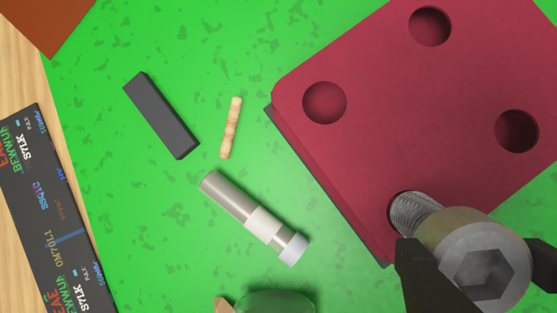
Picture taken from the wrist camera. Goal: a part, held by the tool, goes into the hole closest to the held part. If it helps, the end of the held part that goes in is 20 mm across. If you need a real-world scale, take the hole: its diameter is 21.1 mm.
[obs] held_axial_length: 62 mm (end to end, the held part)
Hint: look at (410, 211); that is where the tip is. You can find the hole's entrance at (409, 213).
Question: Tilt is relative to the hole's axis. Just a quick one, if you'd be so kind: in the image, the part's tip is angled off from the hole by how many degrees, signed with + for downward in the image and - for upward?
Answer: -16°

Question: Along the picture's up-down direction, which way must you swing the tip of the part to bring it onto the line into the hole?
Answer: Downward

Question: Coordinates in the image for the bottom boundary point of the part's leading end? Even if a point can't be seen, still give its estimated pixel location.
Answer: (408, 230)

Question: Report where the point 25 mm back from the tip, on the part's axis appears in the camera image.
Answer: (432, 230)

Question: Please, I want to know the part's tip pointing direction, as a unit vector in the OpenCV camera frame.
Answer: [0.00, -0.16, 0.99]

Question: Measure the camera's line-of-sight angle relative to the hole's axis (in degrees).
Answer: 19°

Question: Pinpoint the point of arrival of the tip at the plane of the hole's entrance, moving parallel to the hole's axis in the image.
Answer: (408, 211)

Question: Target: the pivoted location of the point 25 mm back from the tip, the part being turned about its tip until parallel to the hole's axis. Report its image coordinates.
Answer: (433, 212)
